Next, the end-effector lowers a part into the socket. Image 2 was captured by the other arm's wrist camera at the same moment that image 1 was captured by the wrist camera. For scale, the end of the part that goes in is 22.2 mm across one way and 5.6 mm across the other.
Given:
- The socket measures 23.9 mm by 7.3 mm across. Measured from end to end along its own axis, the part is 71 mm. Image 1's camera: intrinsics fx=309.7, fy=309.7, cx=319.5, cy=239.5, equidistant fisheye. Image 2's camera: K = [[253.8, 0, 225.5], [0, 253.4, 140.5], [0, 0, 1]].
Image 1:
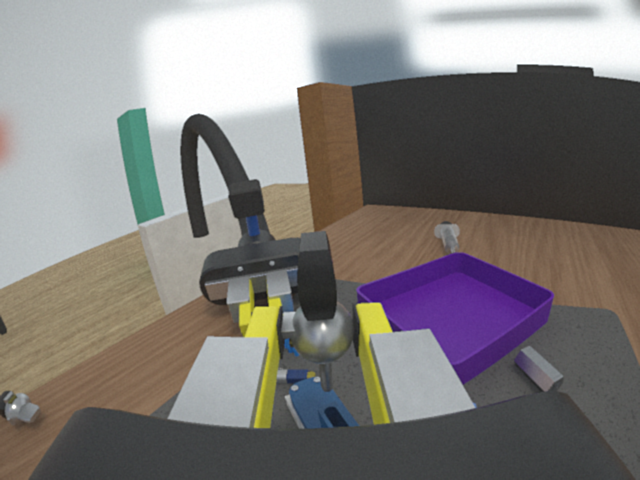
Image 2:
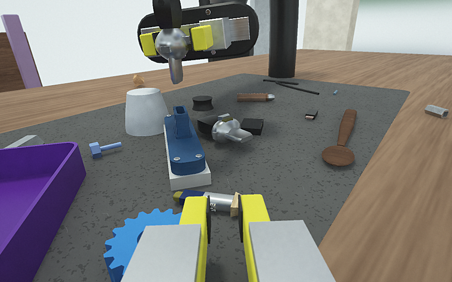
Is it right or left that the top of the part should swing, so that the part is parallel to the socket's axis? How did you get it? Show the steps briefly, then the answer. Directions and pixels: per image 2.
Tip at (177, 82)
50 mm back along its center line: (169, 18)
If it were straight, that would be at (171, 18)
The difference has a component of 2.1 px left
At about 1.29 px/mm, that's 2.1 / 1.29 = 1.6 mm
Its top leans asin(1.6 / 50) = 2° that way, so its tip points right
Answer: Right
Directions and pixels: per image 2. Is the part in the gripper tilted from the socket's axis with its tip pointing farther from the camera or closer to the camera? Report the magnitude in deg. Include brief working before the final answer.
If it were straight, the part would be seen about 79° from end-on
It's seen about 80° from end-on
Its top leans 80 - 79 = 1° farther from the camera, so its tip points closer to the camera
Answer: Closer, 1°
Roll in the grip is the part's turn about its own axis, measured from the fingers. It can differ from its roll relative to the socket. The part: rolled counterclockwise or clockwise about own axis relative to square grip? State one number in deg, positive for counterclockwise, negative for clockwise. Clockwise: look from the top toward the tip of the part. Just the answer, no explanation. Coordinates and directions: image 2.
0
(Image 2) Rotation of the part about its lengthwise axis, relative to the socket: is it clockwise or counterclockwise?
Clockwise
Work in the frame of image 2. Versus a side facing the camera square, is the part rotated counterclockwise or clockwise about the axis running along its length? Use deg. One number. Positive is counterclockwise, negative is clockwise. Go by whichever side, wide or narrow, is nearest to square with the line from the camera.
-19
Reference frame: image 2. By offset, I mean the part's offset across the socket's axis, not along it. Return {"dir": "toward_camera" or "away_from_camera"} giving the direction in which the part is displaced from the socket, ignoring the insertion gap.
{"dir": "toward_camera"}
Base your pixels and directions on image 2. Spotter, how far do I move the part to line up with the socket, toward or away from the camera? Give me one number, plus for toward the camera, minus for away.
-7.0 mm
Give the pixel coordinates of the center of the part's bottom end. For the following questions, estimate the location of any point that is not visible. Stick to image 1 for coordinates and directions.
(326, 379)
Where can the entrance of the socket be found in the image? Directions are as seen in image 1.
(337, 421)
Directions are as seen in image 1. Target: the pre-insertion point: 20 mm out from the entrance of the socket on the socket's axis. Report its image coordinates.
(334, 397)
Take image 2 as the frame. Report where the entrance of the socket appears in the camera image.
(180, 109)
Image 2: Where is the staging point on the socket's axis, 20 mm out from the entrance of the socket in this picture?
(178, 88)
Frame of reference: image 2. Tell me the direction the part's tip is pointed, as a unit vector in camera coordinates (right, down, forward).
[0.06, 0.92, 0.40]
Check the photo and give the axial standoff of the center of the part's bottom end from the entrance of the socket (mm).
27.0 mm
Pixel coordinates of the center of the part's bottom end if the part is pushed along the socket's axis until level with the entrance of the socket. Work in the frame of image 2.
(180, 112)
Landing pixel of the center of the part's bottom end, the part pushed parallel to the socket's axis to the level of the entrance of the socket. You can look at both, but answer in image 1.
(331, 412)
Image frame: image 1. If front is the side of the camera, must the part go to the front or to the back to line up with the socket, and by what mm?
To the front, 6.6 mm.
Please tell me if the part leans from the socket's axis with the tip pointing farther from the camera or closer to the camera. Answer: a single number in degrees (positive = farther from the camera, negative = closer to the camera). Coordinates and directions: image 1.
1
